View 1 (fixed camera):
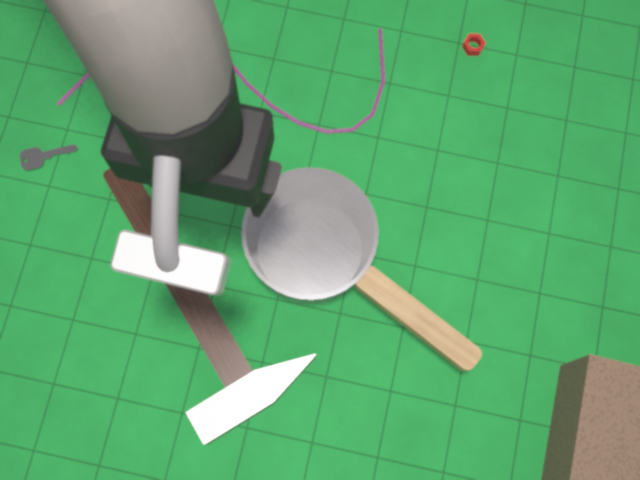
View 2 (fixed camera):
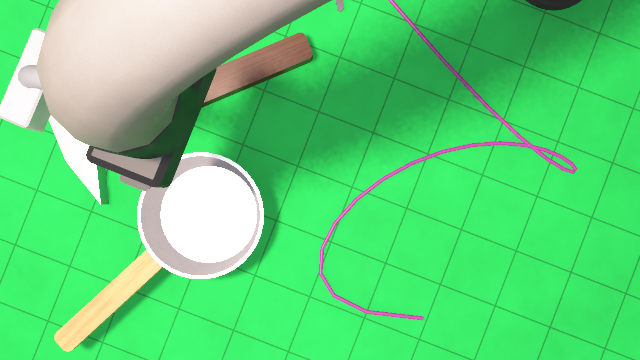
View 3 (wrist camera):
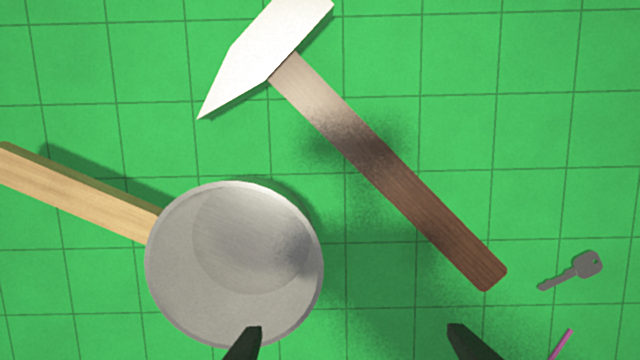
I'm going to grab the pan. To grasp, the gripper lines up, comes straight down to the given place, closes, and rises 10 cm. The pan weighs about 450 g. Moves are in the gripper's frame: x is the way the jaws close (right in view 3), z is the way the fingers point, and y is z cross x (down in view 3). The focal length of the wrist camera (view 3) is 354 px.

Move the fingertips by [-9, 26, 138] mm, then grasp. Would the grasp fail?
No
